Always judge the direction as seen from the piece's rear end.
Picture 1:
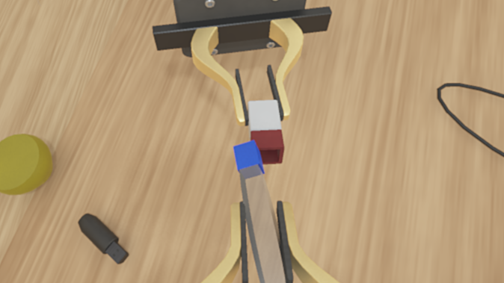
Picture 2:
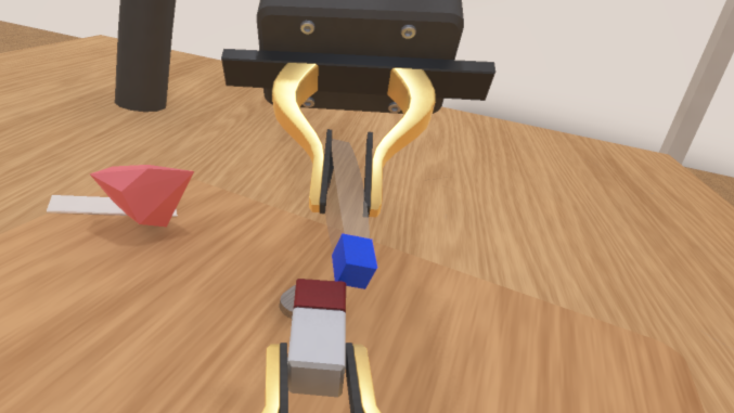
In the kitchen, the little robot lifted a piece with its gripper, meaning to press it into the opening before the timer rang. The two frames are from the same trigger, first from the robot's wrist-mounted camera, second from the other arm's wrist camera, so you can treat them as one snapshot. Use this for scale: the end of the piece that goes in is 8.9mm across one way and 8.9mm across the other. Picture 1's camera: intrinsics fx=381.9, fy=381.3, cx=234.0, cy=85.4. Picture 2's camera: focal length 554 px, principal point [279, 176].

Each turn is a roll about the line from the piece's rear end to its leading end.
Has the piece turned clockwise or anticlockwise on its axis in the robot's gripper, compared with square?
anticlockwise

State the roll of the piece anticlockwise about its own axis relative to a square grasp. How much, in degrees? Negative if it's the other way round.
16
